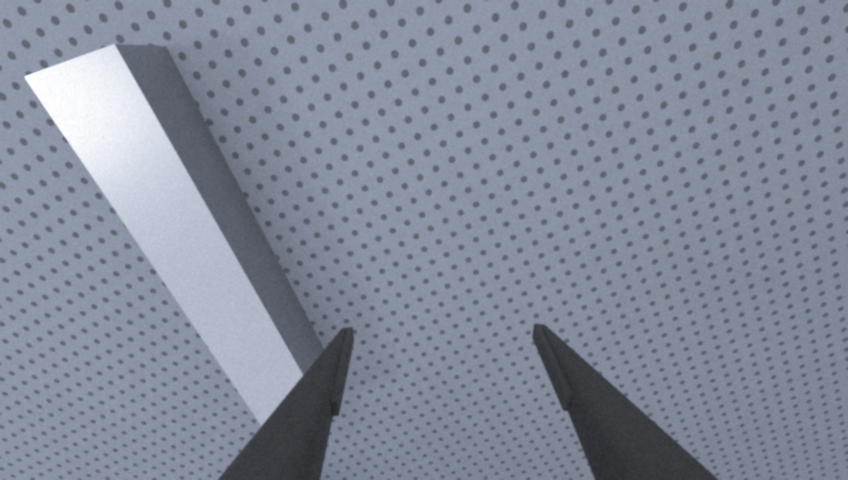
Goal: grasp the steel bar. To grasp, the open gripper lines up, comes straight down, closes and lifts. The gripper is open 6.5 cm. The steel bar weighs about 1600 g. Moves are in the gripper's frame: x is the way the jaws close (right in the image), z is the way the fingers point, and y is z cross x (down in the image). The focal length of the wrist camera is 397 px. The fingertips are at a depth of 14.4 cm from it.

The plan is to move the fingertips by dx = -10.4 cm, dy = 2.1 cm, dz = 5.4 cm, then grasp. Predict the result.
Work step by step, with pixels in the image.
Open fingertips: (163, 303) and (293, 301)
Their height above the table: 1.6 cm
Way in: clear.
The fingers overlap it by 1.6 cm from their tips.
Width at the pads: 3.8 cm
Once gripped, the pads press on it about 15° from head-on.
Weight: about 1600 g
Center of mass: (220, 260), 2.4 cm horizontally from the middle of where it's gripped
That's more twist than the pads can resist.
Answer: It swings in the fingers, since they grip too far from its center of mass.

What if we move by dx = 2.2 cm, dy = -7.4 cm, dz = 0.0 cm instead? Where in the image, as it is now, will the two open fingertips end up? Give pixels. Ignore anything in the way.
(412, 121) and (638, 120)

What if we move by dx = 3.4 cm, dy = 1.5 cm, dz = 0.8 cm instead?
(445, 349) and (607, 346)
